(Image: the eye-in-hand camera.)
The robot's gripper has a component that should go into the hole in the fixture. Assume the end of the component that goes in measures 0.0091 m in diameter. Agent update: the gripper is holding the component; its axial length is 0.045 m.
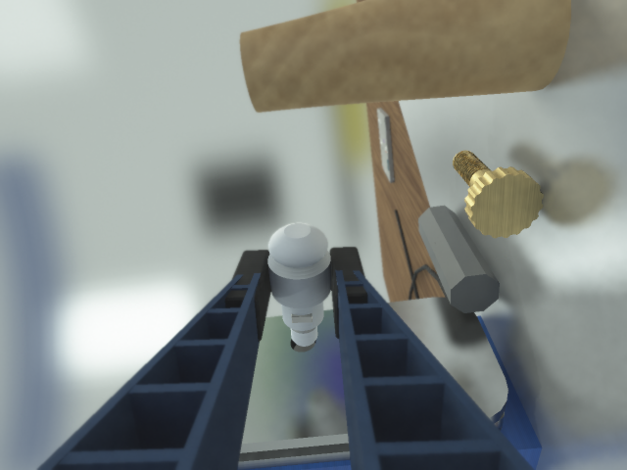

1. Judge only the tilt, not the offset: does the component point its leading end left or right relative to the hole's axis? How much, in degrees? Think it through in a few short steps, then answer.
Leading end at (304, 337)
30 mm back along its center line: (300, 270)
If it were straight, that would be at (288, 271)
The difference has a component of 11.8 px right
At about 3.28 px/mm, that's 11.8 / 3.28 = 3.6 mm
Its back end leans asin(3.6 / 30) = 7° that way, so its leading end points left
Answer: Left, 7°

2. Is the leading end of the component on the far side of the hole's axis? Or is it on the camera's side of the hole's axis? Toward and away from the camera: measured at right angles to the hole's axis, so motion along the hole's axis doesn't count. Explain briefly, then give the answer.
Leading end at (304, 337), hole at (303, 341)
Gap along the axis ≈ 17.4 mm
Pushed straight in, it lands at (312, 369)
Its miss has a component of 28.9 px towards the camera
Scale that way ≈ 2.07 px/mm
Offset = 28.9 / 2.07 = 14.0 mm
Answer: Camera's side
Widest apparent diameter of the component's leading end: 23 px
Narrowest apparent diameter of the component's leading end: 17 px
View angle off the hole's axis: 42°
